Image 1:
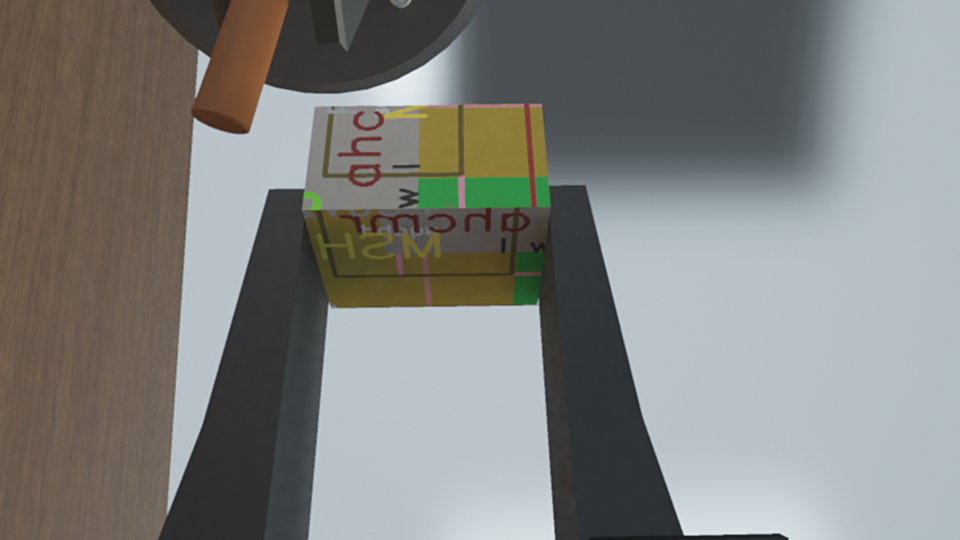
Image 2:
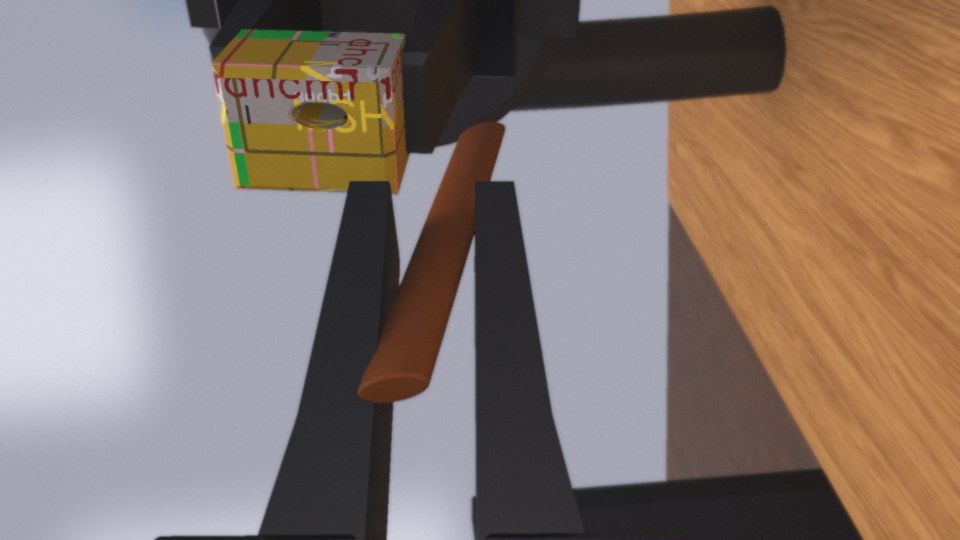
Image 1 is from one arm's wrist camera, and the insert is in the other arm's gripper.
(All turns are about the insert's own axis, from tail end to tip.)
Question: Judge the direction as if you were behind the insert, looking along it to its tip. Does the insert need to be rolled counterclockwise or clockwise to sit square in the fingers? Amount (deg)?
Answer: 24.1° clockwise
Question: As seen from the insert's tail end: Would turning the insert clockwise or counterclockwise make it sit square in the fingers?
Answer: Clockwise
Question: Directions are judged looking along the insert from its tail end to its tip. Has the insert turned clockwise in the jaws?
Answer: No
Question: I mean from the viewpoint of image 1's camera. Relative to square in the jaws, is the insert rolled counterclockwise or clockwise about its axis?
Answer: Clockwise
